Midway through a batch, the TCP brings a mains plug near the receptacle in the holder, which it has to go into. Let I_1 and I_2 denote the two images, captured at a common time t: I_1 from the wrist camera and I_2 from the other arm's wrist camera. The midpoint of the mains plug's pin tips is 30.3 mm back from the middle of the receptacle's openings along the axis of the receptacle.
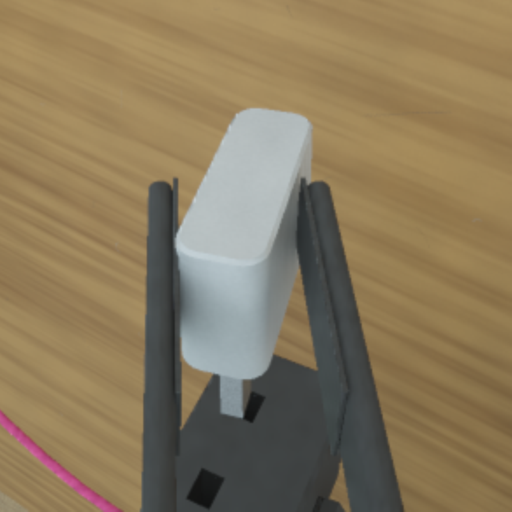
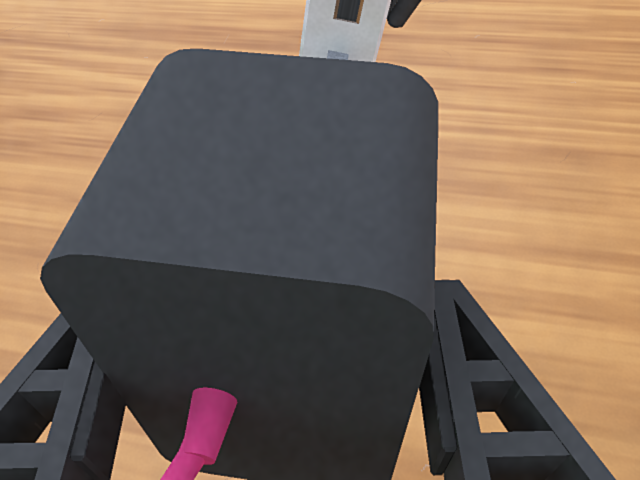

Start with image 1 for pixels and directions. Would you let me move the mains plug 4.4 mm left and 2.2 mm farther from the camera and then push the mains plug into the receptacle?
No. Tilt the mains plug's back end 2.0 deg closer to the camera, pivoting on its leading end. Turn it 8.9 deg clockwise, as seen from its back end. Then make that move, and push it straight in.

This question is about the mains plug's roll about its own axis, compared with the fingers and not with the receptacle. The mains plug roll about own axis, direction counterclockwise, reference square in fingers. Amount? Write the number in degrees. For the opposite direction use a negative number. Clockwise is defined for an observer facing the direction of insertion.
-19.0

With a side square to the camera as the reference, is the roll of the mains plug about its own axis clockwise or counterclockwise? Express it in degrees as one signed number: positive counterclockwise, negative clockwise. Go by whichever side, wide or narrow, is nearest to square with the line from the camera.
-14.5
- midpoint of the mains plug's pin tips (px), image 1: (251, 357)
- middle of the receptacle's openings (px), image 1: (227, 445)
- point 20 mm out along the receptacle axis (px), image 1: (228, 382)
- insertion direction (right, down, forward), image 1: [0.03, 0.86, 0.51]
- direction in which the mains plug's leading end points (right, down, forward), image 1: [0.05, 0.88, 0.48]
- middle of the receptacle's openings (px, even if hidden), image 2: (269, 202)
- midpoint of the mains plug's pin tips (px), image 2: (336, 68)
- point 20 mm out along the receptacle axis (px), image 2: (296, 106)
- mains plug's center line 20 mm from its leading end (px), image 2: (346, 7)
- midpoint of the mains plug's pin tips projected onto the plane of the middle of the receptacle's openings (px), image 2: (306, 204)
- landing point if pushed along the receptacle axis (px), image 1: (248, 455)
